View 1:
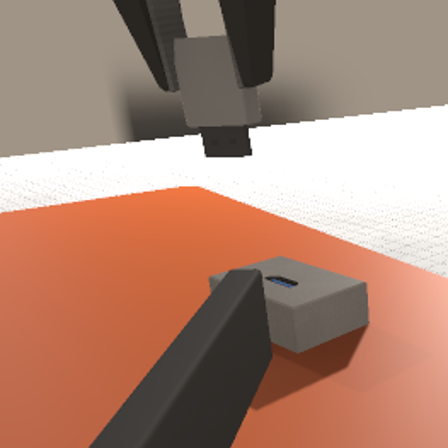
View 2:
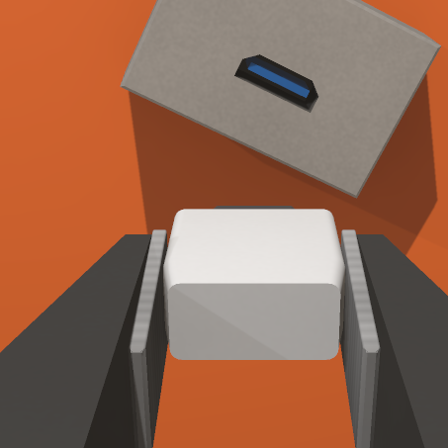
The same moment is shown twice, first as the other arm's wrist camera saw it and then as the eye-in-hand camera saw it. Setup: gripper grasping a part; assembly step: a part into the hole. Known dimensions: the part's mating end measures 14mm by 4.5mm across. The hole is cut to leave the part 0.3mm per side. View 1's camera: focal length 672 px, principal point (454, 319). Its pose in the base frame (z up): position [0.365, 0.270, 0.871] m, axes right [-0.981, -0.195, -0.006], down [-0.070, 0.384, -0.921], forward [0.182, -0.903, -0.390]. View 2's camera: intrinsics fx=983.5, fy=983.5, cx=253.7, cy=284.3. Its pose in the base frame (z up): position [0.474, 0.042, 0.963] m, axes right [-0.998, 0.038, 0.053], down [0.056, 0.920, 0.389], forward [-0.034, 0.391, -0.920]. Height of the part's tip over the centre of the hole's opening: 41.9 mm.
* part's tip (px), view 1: (230, 156)
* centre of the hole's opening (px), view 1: (282, 281)
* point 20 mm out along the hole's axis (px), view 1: (275, 221)
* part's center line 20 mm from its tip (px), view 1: (217, 84)
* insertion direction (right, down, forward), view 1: [0.01, 0.92, 0.39]
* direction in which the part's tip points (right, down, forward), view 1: [0.06, 0.93, 0.37]
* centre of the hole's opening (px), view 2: (279, 81)
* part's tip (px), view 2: (254, 221)
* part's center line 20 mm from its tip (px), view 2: (254, 277)
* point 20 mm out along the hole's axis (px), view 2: (289, 107)
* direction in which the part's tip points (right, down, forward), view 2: [0.00, -0.39, 0.92]
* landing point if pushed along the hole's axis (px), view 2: (241, 141)
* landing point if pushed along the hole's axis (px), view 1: (248, 290)
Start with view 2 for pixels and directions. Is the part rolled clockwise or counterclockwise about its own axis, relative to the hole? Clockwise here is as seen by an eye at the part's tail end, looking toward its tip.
counterclockwise
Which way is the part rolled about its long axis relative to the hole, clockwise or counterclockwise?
counterclockwise
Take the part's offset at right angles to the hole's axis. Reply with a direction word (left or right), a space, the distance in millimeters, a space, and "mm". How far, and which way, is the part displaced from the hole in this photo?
left 6.5 mm
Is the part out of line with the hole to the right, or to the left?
left
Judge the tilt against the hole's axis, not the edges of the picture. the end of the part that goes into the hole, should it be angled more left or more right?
left
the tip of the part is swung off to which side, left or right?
right
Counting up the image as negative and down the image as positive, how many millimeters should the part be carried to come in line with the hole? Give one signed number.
-10.3 mm
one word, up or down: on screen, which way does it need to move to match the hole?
up
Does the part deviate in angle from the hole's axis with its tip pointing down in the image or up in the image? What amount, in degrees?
0°
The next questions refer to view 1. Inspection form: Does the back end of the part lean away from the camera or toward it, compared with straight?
The back end leans 2° away from the camera.
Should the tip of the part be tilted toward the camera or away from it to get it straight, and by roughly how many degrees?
Away from the camera, 2°
